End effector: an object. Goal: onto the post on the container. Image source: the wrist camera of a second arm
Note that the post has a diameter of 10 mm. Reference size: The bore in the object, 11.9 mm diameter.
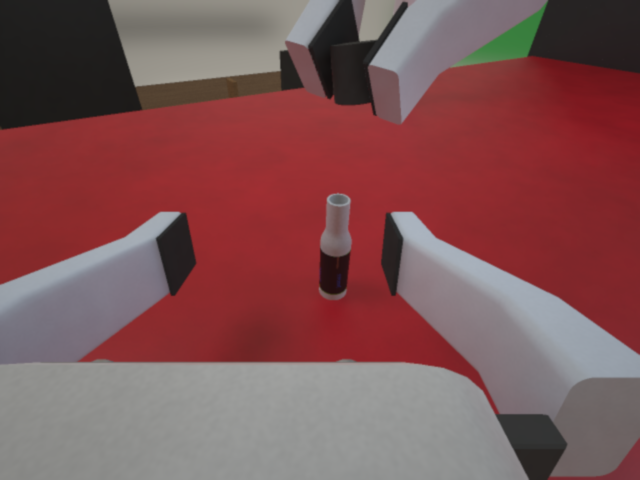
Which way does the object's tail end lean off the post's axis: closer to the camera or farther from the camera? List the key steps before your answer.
If it were straight, the object would be seen about 75° from end-on
It's seen about 80° from end-on
Its tail end leans 80 - 75 = 5° farther from the camera, so its lower end points closer to the camera
Answer: Farther
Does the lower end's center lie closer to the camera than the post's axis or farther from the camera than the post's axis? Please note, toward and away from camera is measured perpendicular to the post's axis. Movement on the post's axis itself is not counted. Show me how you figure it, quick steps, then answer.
Lower end at [357, 100], post at [338, 199]
Gap along the axis ≈ 39.4 mm
Pushed straight on, it lands at [349, 197]
Its miss has a component of 3.2 px farther from the camera
Scale that way ≈ 1.21 px/mm
Offset = 3.2 / 1.21 = 2.6 mm
Answer: Farther
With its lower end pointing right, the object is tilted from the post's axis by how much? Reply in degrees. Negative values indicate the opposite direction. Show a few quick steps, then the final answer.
Lower end at [357, 100]
10 mm back along its center line: [356, 68]
If it were straight, that would be at [360, 69]
The difference has a component of 4.2 px left
At about 2.99 px/mm, that's 4.2 / 2.99 = 1.4 mm
Its tail end leans asin(1.4 / 10) = 8° that way, so its lower end points right
Answer: 8
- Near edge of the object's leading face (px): [357, 105]
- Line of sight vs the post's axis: 59°
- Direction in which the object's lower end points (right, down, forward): [0.11, 0.83, 0.54]
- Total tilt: 9°
